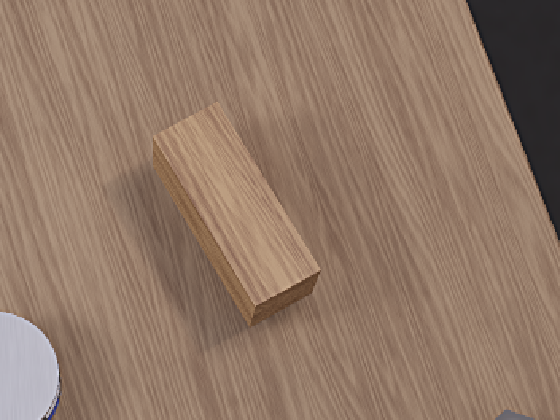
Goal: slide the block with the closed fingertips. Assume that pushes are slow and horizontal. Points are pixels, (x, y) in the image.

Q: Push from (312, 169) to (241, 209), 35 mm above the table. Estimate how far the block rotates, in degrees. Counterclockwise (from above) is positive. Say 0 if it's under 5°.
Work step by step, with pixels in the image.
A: In the image, it goes mostly left.
The center of mass is at (233, 216). Projected to the push's height, it's at (234, 212).
The push's line passes through the center of mass.
Pushing left, through the center of mass, slides it with almost no turn.
Answer: 0
